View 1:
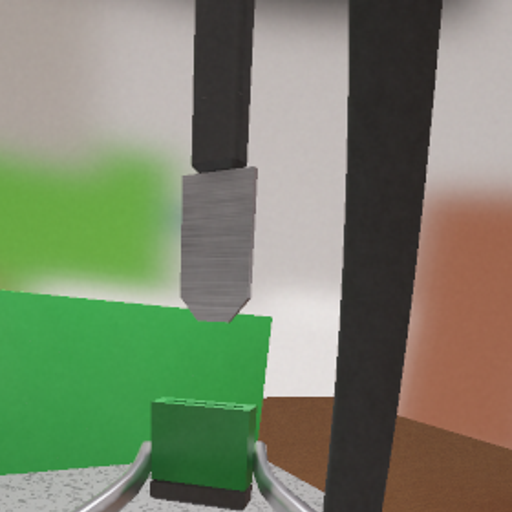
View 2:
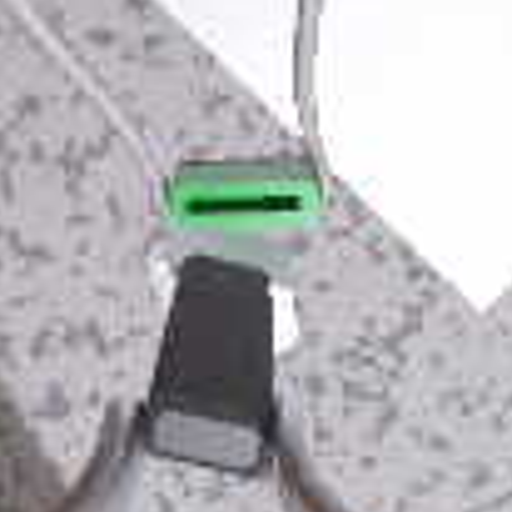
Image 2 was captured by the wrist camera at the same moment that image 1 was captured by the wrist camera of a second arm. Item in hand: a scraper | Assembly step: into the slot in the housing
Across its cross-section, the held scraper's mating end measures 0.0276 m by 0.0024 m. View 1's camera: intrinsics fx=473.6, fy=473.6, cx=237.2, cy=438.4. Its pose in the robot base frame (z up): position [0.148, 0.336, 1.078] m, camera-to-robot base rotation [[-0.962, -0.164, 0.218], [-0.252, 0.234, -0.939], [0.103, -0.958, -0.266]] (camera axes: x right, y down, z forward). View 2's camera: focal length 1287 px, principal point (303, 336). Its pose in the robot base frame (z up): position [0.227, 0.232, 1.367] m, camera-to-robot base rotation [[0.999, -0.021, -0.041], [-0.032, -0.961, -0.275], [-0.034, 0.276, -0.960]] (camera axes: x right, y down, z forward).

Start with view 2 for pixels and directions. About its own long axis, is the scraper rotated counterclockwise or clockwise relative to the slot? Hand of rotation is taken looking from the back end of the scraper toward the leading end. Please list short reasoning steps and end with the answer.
Across its leading end, its midline runs from (204, 224) to (257, 236)
Matched to the slot, that would run from (203, 231) to (258, 229)
So it's rolled about 16° clockwise
Answer: clockwise
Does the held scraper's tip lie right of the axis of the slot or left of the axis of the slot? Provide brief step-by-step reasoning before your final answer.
Leading end at (230, 230), slot at (243, 205)
Gap along the axis ≈ 29.1 mm
Pushed straight in, it lands at (233, 205)
Its miss has a component of 9.5 px left
Scale that way ≈ 3.92 px/mm
Offset = 9.5 / 3.92 = 2.4 mm
Answer: left
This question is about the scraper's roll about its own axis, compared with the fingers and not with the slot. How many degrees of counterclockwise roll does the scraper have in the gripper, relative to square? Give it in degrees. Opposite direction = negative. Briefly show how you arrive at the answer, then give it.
Across its leading end, its midline runs from (204, 224) to (257, 236)
Square in the fingers, that would run from (203, 231) to (258, 229)
So it's rolled about 16° clockwise
Answer: -16
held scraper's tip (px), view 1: (213, 321)
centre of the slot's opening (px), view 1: (204, 403)
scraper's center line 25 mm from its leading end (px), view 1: (216, 245)
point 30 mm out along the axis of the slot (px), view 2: (241, 230)
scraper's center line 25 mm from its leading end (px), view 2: (227, 255)
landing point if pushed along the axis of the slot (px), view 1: (210, 404)
